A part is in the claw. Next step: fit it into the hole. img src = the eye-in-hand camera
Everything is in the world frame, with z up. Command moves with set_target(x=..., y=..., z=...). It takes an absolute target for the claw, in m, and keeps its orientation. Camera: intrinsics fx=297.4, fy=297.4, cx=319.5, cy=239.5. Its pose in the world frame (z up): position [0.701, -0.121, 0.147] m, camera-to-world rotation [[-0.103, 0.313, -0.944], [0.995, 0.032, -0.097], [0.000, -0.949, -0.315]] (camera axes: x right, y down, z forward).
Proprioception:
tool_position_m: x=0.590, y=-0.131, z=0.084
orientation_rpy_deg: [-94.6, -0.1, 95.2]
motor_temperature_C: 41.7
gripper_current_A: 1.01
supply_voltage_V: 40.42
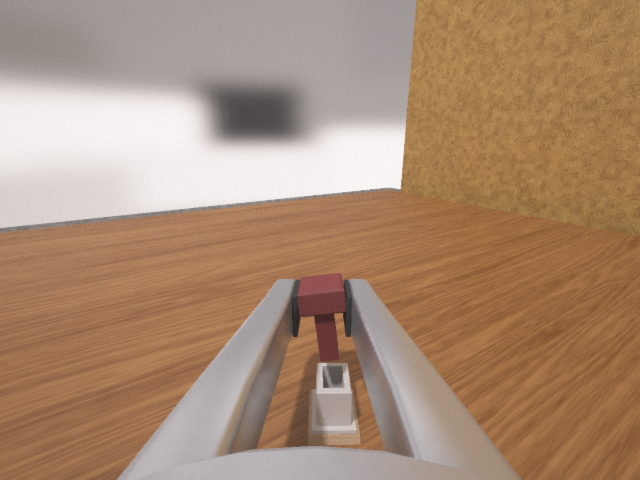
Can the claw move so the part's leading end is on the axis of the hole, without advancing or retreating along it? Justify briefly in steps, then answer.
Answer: Now at x=0.590, y=-0.131, z=0.084
Move by x=0.003, y=0.002, z=0.000
x: 0.590 + 0.003 = 0.593
y: -0.131 + 0.002 = -0.129
z: 0.084 + 0.000 = 0.084
So: set_target(x=0.593, y=-0.129, z=0.084)
